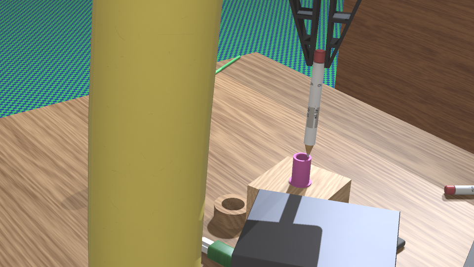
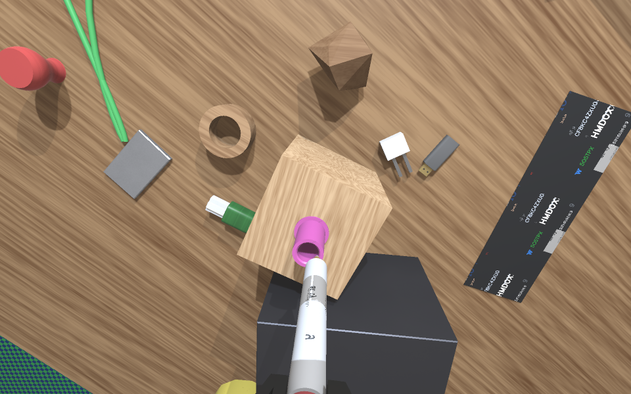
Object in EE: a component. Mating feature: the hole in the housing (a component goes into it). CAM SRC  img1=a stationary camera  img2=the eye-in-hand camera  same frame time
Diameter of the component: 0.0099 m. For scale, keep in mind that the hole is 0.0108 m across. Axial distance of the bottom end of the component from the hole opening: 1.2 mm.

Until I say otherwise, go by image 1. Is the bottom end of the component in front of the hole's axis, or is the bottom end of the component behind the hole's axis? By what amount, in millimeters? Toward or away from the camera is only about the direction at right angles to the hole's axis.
In front, 1 mm
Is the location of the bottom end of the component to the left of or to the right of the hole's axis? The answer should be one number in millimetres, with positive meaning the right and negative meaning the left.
5
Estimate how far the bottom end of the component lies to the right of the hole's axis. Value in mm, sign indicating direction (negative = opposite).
5
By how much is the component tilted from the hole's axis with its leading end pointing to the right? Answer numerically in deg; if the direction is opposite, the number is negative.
-1.4
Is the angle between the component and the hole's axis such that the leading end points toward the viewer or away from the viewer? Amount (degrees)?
Toward, 3.8 degrees
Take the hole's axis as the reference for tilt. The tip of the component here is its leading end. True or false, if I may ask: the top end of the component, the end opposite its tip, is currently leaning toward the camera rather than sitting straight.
False
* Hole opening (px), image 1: (302, 156)
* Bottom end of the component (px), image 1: (307, 156)
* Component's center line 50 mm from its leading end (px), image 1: (314, 102)
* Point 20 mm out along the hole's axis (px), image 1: (304, 136)
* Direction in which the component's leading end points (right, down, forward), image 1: [-0.07, 0.91, 0.40]
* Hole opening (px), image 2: (307, 253)
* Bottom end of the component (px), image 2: (317, 256)
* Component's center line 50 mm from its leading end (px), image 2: (312, 317)
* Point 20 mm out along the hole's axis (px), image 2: (304, 275)
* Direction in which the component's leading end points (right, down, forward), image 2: [0.04, -0.25, 0.97]
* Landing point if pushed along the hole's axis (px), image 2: (317, 255)
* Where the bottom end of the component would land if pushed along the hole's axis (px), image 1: (307, 157)
